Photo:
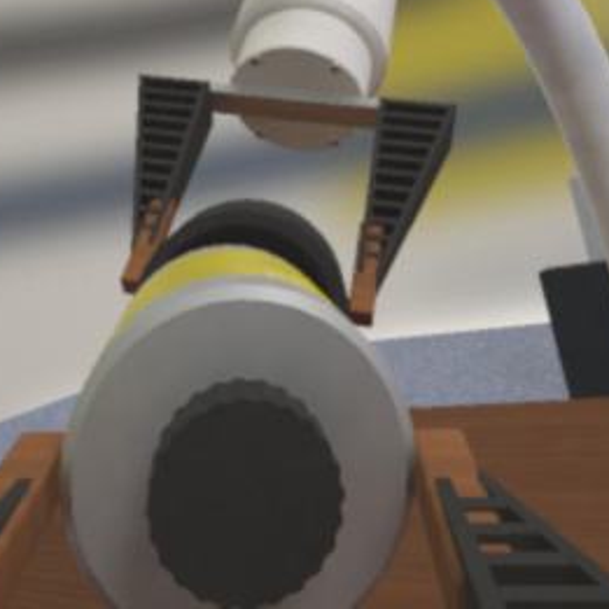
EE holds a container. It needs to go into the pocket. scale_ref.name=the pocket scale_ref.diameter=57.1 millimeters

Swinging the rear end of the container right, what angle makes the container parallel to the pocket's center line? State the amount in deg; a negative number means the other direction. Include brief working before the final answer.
Leading end at (226, 359)
50 mm back along its center line: (234, 416)
If it were straight, that would be at (201, 436)
The difference has a component of 32.2 px right
At about 5.38 px/mm, that's 32.2 / 5.38 = 6.0 mm
Its rear end leans asin(6.0 / 50) = 7° that way, so its leading end points left
=> -7
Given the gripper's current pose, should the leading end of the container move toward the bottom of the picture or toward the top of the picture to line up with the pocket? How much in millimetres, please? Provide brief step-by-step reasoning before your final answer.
Leading end at (226, 359), pocket at (240, 321)
Gap along the axis ≈ 62.2 mm
Pushed straight in, it lands at (244, 303)
Its miss has a component of 18.2 px toward the top of the picture
Scale that way ≈ 3.23 px/mm
Offset = 18.2 / 3.23 = 5.6 mm
=> Down, 5.6 mm
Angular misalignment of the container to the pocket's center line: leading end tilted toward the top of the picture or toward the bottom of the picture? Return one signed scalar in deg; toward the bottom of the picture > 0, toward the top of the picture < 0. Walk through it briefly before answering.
Leading end at (226, 359)
50 mm back along its center line: (234, 416)
If it were straight, that would be at (201, 436)
The difference has a component of 18.9 px toward the top of the picture
At about 5.56 px/mm, that's 18.9 / 5.56 = 3.4 mm
Its rear end leans asin(3.4 / 50) = 4° that way, so its leading end points toward the bottom of the picture
=> 4
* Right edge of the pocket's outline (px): (330, 322)
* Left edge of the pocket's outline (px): (150, 321)
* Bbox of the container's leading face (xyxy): [121, 253, 328, 469]
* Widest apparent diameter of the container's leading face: 218 px
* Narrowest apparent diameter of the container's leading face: 206 px
